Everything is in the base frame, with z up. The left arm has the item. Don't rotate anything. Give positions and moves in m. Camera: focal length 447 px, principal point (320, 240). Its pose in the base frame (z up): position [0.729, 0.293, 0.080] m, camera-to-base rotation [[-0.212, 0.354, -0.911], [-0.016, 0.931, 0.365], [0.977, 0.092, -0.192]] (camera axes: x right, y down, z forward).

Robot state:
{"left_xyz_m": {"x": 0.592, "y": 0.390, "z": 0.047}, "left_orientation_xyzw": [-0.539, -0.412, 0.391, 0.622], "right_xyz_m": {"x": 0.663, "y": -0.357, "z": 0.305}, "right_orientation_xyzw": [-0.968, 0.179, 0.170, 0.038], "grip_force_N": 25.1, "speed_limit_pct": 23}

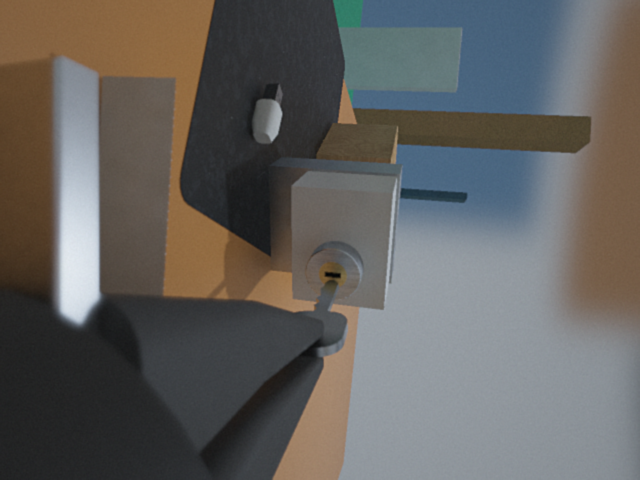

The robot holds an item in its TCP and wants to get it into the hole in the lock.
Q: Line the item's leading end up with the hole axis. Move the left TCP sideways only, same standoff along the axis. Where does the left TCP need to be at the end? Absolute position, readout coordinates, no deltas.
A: {"x": 0.592, "y": 0.387, "z": 0.047}
